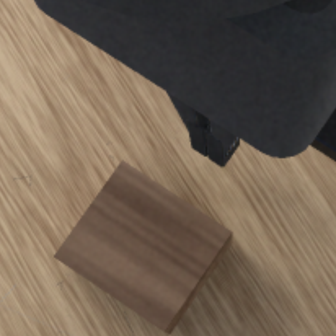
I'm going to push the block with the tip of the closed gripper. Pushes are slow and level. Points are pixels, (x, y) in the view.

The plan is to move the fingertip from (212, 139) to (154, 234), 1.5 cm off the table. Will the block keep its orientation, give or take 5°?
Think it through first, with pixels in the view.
In the view, it goes mostly down.
The center of mass is at (146, 249).
The push's line passes through the center of mass.
Pushing down, through the center of mass, slides it with almost no turn.
Answer: Yes.
